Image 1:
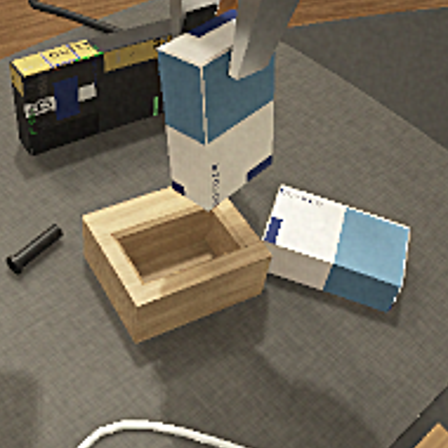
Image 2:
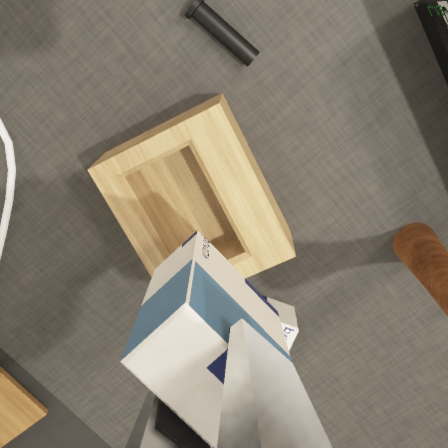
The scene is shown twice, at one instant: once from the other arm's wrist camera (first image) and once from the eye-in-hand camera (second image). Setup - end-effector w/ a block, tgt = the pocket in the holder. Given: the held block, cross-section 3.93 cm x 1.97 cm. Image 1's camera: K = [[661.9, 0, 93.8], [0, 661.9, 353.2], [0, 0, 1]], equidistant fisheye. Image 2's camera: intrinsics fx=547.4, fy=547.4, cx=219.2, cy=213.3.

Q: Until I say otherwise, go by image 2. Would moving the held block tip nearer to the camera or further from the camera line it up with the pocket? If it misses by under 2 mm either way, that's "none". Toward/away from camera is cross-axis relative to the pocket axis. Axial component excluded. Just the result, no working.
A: nearer

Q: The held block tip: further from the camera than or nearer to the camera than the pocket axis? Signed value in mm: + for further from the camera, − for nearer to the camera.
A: 14.3

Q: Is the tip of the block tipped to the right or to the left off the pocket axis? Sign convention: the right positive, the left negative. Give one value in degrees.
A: -1

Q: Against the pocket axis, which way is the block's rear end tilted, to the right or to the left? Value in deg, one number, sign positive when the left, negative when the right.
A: -1

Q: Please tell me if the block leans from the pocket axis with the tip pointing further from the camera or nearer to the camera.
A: further

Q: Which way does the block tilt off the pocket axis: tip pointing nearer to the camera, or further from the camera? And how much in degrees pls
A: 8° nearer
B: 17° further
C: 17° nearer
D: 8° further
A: D

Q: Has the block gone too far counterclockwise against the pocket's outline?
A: Yes

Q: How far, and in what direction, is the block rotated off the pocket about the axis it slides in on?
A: 17 degrees counterclockwise

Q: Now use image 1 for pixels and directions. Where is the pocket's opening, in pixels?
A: (179, 239)

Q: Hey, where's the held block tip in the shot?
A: (223, 177)

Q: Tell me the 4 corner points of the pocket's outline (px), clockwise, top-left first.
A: (116, 235), (210, 203), (241, 244), (144, 280)

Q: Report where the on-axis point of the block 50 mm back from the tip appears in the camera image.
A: (219, 74)

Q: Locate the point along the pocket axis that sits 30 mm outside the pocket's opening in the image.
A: (185, 189)

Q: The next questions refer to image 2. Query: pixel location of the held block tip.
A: (216, 289)

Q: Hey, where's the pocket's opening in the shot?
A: (185, 217)

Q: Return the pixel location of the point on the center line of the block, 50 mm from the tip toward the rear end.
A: (216, 358)

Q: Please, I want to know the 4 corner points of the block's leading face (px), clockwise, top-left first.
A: (158, 268), (197, 232), (274, 310), (235, 344)

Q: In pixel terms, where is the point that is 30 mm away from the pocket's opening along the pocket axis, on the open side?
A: (176, 249)

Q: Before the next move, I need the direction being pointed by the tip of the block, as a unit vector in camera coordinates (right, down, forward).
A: [0.00, -0.21, 0.98]

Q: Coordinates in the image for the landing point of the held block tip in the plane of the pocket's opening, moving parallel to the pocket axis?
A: (219, 258)

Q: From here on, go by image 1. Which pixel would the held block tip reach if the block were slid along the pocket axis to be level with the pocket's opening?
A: (216, 219)
